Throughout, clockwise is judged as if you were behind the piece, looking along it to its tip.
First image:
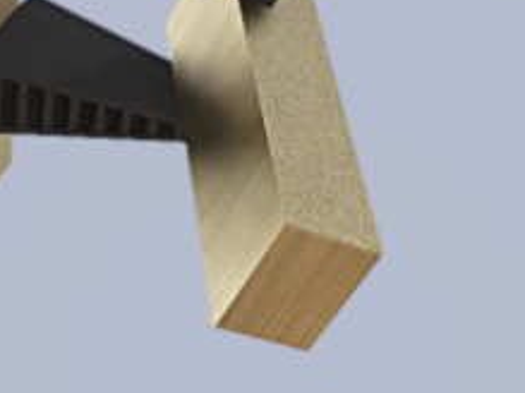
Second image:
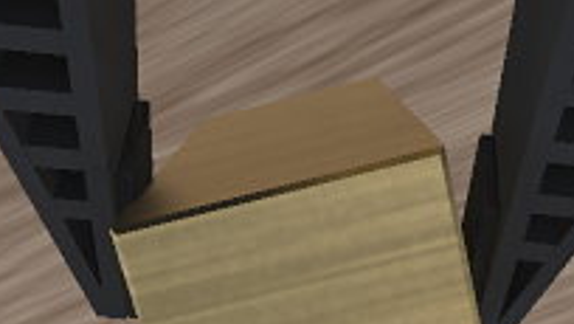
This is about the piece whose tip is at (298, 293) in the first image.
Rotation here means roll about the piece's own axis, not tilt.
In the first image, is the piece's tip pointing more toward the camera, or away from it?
Toward
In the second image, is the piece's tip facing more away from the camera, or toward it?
Away
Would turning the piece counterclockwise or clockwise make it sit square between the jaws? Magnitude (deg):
19° clockwise
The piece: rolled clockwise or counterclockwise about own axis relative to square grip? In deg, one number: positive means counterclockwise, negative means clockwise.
19
